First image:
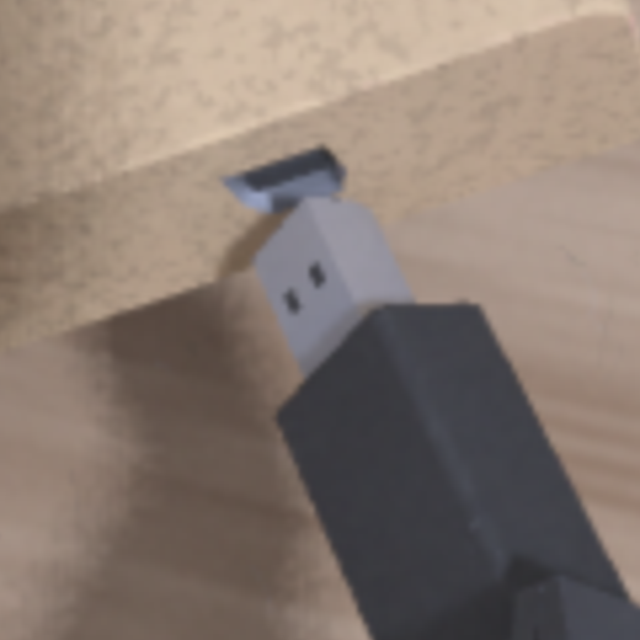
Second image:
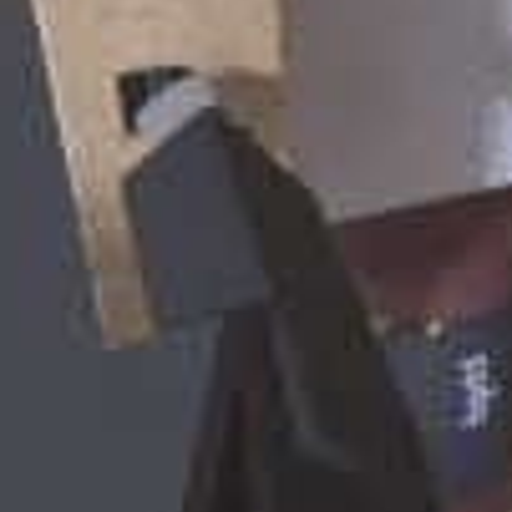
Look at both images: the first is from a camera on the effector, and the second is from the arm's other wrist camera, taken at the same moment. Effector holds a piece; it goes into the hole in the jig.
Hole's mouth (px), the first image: (290, 183)
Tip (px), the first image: (314, 228)
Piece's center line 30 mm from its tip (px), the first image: (477, 572)
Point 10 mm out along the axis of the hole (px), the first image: (316, 299)
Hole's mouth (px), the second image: (161, 99)
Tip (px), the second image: (193, 112)
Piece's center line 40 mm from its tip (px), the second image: (297, 423)
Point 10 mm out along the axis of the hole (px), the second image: (180, 175)
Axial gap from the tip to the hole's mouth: 3.0 mm
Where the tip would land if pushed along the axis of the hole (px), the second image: (187, 91)
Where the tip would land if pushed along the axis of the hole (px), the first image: (307, 195)
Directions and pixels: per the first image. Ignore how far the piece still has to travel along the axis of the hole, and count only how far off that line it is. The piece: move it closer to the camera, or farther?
Closer
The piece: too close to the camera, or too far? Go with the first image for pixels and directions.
Too far
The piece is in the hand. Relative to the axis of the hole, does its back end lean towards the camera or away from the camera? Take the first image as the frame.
Towards
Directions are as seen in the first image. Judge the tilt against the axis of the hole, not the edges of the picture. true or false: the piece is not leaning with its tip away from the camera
false
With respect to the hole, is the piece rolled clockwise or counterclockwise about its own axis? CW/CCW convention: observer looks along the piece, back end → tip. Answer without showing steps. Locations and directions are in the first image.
Counterclockwise
